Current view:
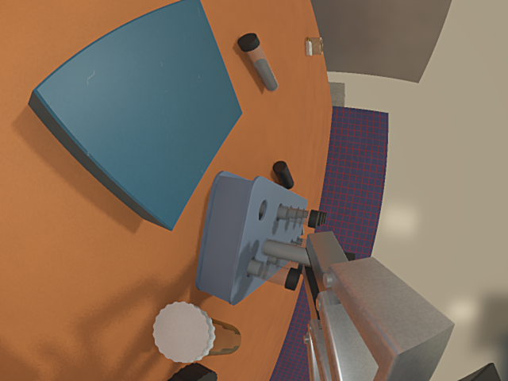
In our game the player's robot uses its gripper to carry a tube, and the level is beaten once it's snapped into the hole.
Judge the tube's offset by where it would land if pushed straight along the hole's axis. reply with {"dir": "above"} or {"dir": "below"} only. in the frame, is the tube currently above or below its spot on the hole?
{"dir": "below"}
